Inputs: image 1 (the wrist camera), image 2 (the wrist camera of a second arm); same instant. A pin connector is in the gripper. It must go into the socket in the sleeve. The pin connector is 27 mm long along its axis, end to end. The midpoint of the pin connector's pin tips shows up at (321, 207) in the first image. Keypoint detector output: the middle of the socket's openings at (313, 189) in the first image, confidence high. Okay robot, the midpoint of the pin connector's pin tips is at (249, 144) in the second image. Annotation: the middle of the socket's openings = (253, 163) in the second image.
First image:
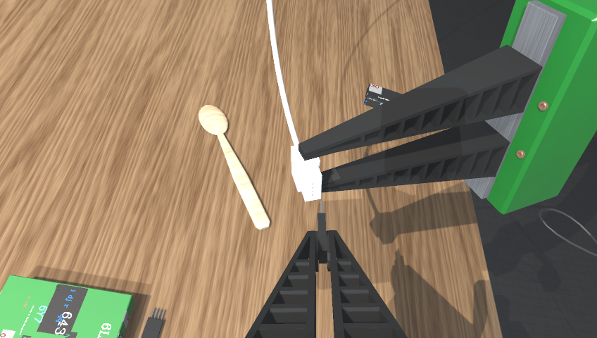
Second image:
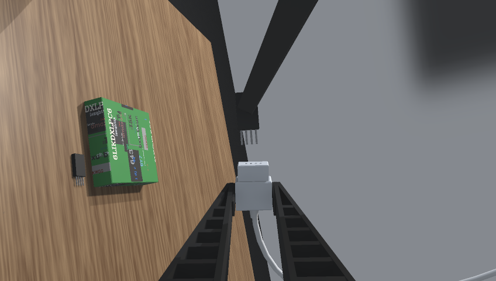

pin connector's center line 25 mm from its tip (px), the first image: (322, 253)
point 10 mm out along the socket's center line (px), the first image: (319, 204)
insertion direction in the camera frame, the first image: [-0.24, -0.67, 0.71]
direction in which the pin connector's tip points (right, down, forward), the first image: [0.01, -0.72, 0.69]
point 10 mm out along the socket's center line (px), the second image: (252, 144)
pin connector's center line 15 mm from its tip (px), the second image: (247, 115)
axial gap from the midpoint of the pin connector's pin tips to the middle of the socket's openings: 10 mm
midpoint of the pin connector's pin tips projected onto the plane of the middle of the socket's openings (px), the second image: (249, 163)
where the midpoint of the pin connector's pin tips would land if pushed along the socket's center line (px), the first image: (315, 191)
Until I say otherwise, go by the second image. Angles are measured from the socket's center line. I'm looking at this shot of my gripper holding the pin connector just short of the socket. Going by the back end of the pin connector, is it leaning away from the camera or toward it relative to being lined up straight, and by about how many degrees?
Away from the camera, 14.6°
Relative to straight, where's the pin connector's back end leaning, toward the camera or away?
It's leaning away from the camera.
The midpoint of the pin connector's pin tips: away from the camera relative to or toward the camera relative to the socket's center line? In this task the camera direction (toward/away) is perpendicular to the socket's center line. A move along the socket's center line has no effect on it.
toward
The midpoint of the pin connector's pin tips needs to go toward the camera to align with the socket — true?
no
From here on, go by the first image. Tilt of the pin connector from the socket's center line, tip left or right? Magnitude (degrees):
right, 14.9 degrees
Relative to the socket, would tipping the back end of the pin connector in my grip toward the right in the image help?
Yes
